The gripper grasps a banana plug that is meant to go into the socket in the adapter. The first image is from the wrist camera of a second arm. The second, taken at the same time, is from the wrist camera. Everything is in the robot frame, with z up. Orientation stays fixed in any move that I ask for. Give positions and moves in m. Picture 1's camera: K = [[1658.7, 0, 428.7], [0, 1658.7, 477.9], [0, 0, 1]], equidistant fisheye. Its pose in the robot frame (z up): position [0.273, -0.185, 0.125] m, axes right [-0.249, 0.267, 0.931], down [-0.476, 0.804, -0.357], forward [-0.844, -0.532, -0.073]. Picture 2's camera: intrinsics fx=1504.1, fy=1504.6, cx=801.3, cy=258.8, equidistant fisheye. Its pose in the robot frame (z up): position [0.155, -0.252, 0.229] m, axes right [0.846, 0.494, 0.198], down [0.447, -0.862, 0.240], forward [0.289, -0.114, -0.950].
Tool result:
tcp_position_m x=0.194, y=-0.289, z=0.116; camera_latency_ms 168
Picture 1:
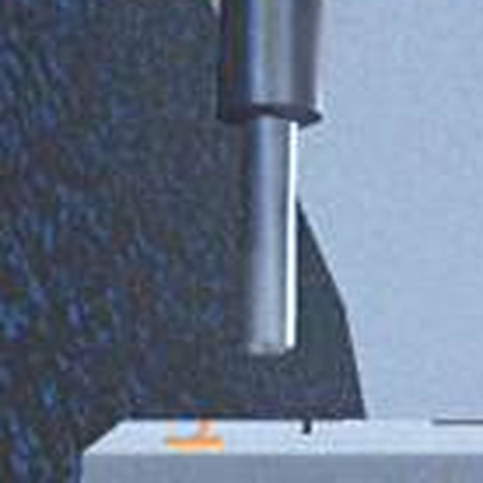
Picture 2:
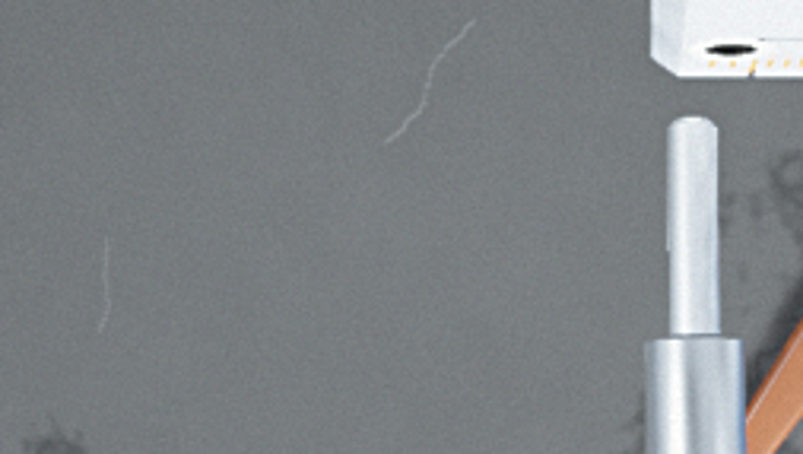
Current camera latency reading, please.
168 ms

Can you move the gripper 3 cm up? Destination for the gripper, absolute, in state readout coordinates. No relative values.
x=0.194, y=-0.289, z=0.146
